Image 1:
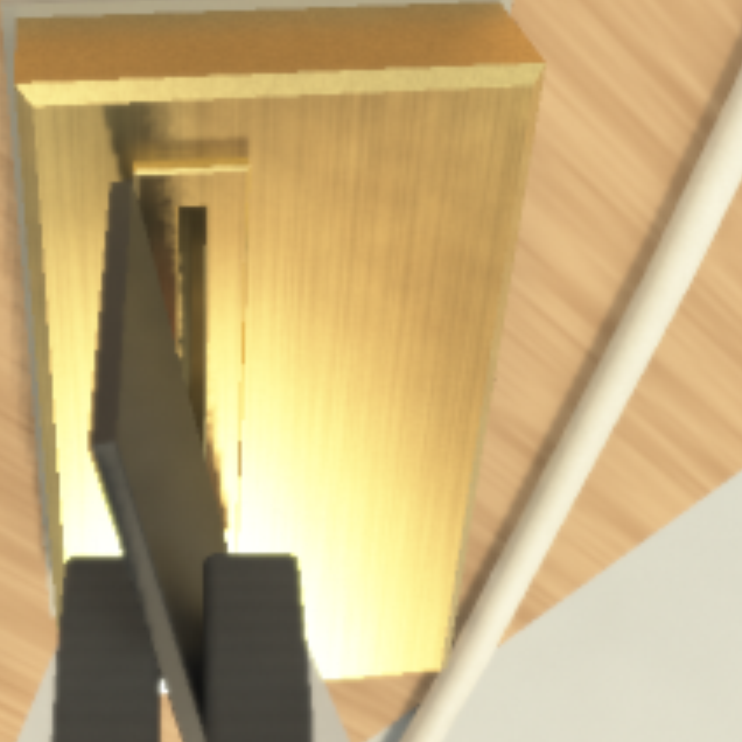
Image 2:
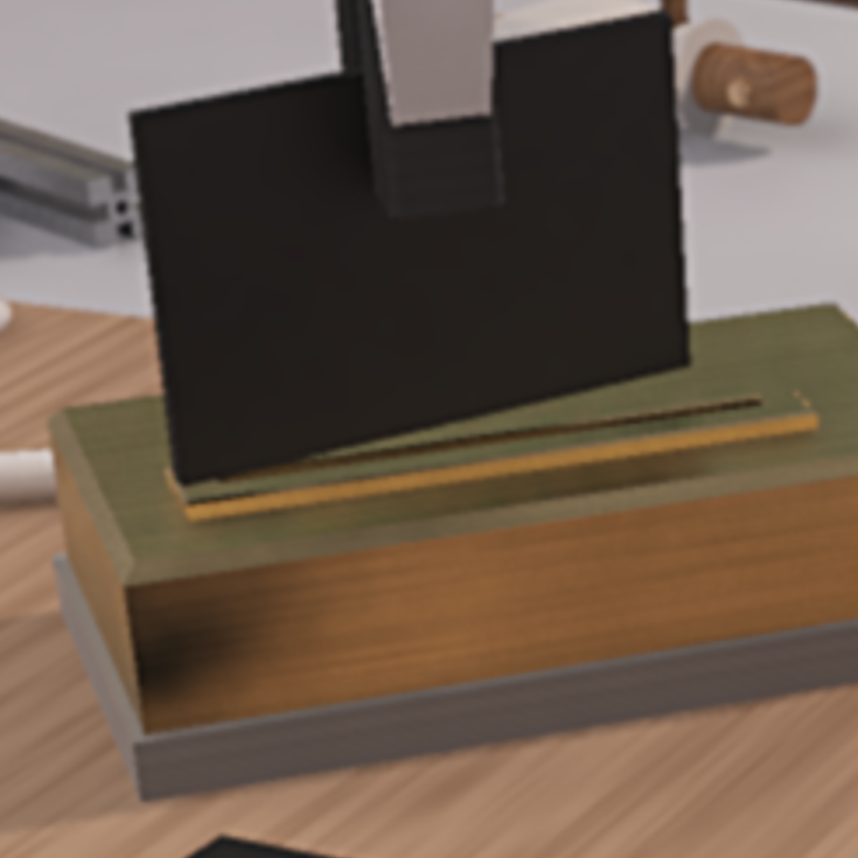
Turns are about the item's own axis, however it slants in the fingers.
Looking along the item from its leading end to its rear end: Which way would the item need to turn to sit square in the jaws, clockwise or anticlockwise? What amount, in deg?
anticlockwise, 12°
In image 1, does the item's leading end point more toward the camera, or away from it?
away
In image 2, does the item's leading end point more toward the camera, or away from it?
away
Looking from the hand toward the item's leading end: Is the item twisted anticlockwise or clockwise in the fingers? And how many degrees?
anticlockwise, 12°
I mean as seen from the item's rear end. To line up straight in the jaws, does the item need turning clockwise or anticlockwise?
clockwise
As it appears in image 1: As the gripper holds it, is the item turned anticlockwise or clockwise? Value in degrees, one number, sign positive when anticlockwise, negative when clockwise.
12
